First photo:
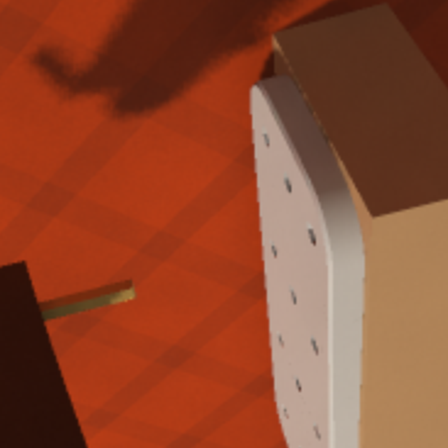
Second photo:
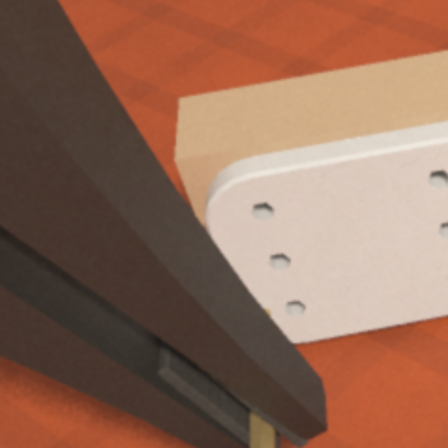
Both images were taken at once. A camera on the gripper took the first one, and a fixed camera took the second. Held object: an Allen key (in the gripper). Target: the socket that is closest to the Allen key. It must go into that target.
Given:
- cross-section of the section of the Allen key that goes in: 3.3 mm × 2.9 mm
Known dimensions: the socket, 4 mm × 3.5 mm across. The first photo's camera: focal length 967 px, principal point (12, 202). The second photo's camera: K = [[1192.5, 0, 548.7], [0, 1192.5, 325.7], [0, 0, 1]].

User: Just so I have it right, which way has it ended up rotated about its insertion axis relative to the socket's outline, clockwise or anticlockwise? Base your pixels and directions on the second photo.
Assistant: Anticlockwise
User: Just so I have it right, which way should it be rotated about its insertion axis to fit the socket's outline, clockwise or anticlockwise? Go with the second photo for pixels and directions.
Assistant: Clockwise
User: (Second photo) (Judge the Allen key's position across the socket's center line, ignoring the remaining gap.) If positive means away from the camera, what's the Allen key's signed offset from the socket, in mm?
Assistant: -1.9 mm
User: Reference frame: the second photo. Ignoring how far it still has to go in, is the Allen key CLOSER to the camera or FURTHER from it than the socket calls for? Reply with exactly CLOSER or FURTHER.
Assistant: CLOSER
